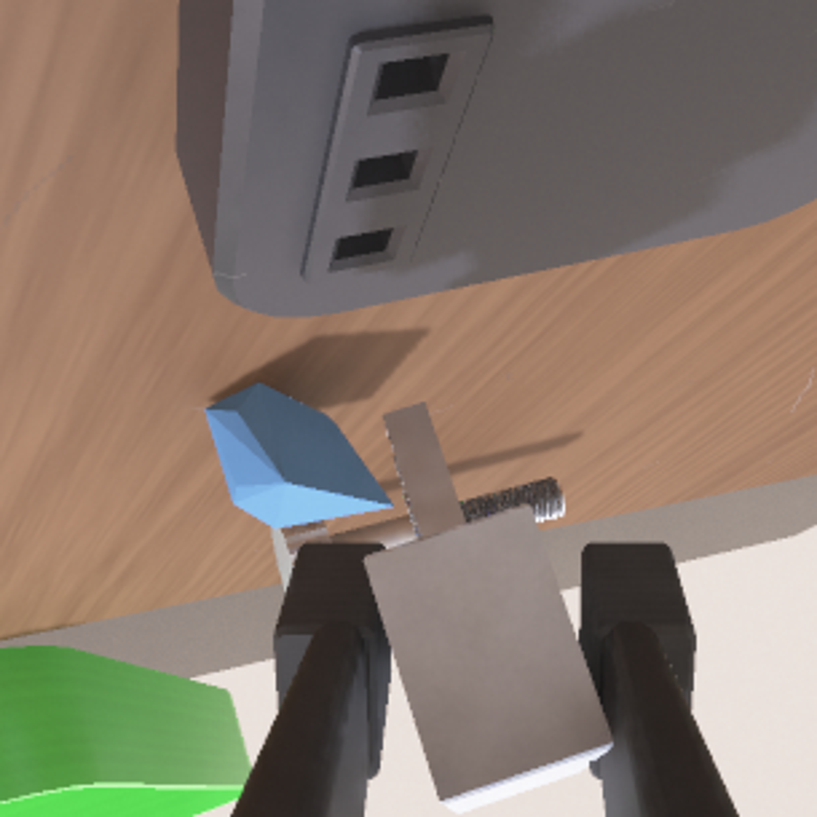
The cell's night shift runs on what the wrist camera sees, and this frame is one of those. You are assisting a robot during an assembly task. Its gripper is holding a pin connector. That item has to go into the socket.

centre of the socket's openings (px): (388, 175)
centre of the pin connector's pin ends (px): (413, 455)
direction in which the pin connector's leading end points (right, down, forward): [-0.32, -0.91, 0.25]
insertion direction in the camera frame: [-0.32, -0.91, 0.25]
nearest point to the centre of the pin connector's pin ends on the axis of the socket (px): (452, 360)
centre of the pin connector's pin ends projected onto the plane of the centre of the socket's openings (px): (360, 296)
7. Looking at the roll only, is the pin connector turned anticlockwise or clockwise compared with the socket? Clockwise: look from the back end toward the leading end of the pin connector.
anticlockwise
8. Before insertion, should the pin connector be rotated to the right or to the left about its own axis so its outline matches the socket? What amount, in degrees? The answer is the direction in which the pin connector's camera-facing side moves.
right, 14°
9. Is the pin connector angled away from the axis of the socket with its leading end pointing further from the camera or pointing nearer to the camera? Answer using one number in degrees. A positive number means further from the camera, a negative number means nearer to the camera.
0
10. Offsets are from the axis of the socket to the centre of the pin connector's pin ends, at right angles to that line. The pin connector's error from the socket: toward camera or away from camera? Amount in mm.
Away from camera, 20.7 mm.
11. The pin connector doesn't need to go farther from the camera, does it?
No, it doesn't.
